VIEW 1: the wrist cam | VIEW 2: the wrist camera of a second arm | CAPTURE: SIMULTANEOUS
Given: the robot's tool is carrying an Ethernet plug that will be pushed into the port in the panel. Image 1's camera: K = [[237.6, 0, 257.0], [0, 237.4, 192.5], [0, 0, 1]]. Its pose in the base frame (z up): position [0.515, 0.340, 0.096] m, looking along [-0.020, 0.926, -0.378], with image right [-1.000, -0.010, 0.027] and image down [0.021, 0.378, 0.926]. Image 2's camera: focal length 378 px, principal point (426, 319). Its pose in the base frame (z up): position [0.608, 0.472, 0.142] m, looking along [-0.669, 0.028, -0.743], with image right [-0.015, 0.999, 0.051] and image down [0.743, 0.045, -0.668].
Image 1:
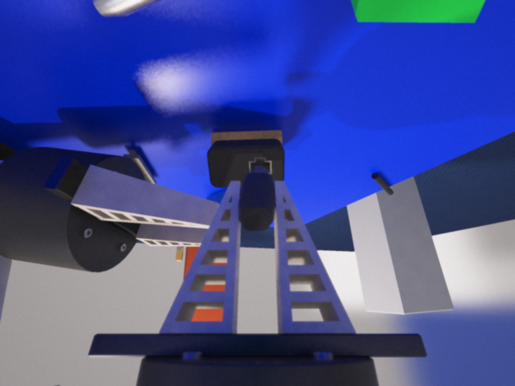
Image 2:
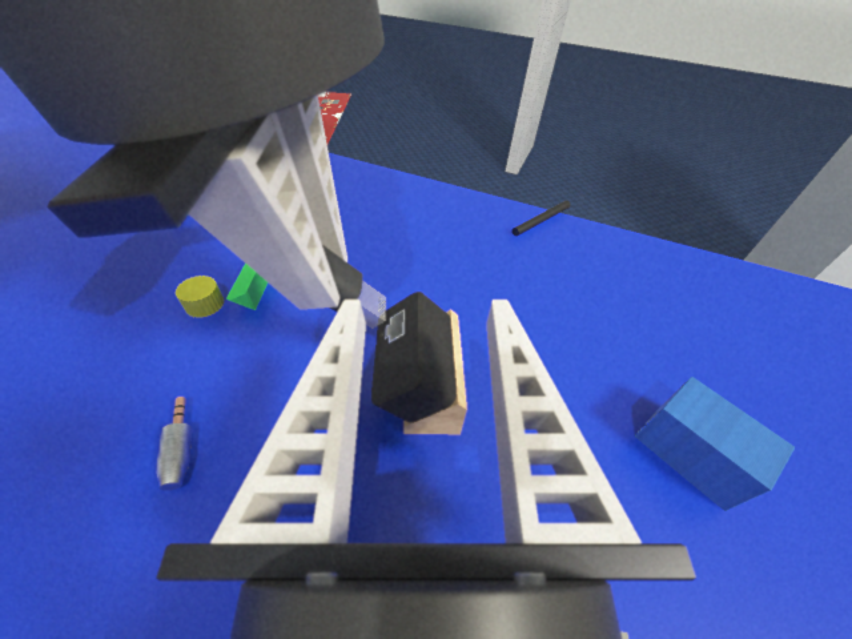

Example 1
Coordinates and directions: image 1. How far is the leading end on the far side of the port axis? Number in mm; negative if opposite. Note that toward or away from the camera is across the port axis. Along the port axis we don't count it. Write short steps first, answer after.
Image 1: leading end at (259, 174), port at (260, 167)
Image 2: leading end at (379, 313), port at (396, 325)
Let g be the gap along the axis, d the offset away from image 1's camera, and s the offset to the right in image 1
s ≈ -0.6 mm
In image 1 it looks 3.9 mm out along the axis: 0.31 g + 0.95 d + 0.01 s = 3.9
In image 2 it looks 8.0 mm out along the axis: 0.85 g - 0.33 d + 0.41 s = 8.0
Solving: g = 10.0 mm, d = 0.8 mm
So: 0.8
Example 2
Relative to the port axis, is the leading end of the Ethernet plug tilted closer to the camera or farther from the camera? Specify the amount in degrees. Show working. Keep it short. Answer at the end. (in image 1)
Leading end at (259, 174)
30 mm back along its center line: (257, 198)
If it were straight, that would be at (260, 198)
The difference has a component of 0.5 px farther from the camera
At about 2.04 px/mm, that's 0.5 / 2.04 = 0.2 mm
Its back end leans asin(0.2 / 30) = 0° that way
So: 0°
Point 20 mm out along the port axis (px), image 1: (261, 180)
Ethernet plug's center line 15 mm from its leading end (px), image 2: (349, 292)
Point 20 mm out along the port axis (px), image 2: (358, 299)
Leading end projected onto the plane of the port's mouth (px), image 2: (398, 326)
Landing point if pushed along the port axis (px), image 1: (259, 169)
